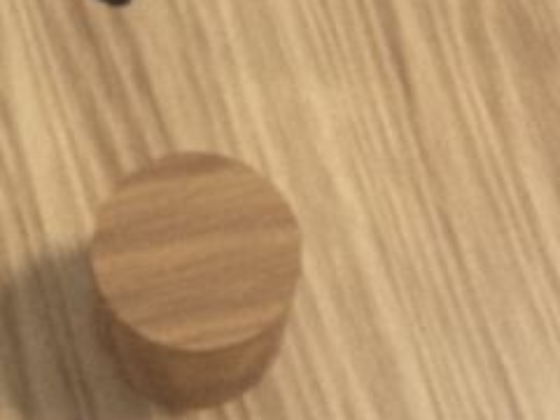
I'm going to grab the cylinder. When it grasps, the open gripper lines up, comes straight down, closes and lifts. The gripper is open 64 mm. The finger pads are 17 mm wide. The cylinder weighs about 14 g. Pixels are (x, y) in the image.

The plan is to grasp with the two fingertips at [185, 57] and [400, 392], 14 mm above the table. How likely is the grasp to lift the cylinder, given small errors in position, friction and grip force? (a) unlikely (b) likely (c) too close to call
c
